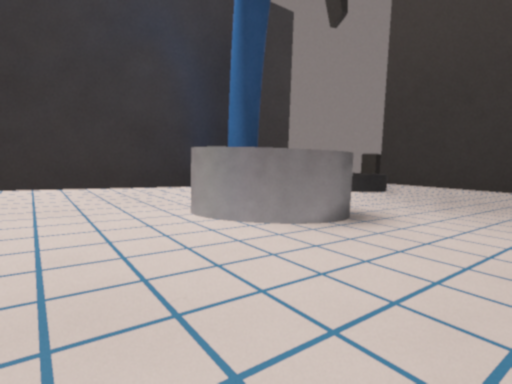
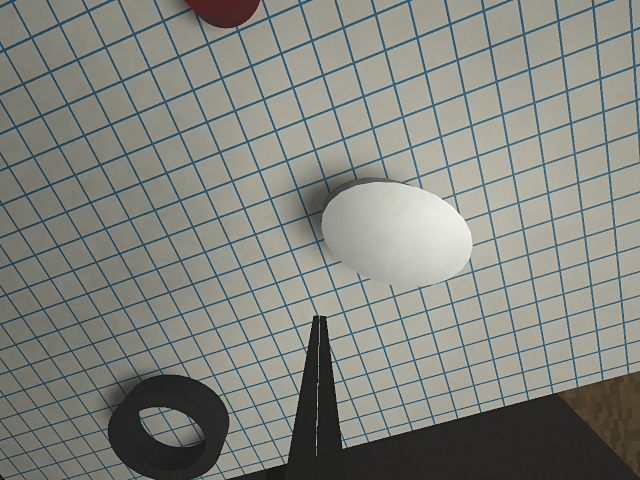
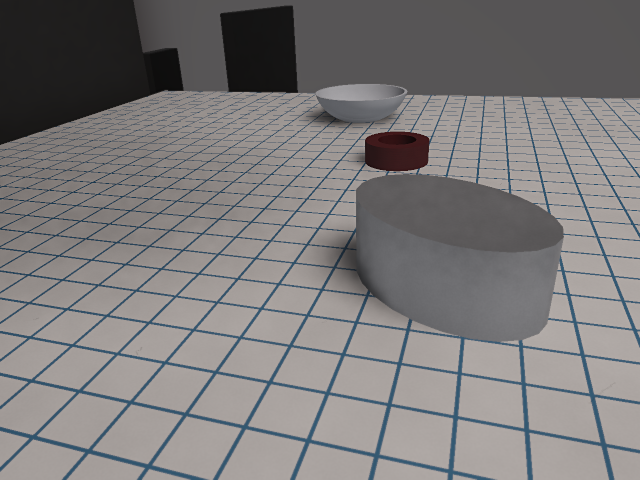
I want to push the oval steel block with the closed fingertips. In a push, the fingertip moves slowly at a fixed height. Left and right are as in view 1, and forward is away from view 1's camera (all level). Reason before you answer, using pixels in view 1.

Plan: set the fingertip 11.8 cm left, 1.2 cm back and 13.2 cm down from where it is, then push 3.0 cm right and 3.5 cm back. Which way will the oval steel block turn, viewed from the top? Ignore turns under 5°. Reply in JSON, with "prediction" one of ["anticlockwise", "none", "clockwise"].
Center of mass: (270, 182)
Path: (169, 200) to (202, 208)
Looking along the push, its line passes 4.6 cm right of the center of mass.
Pushing on the right turns it counterclockwise.
Answer: {"prediction": "anticlockwise"}
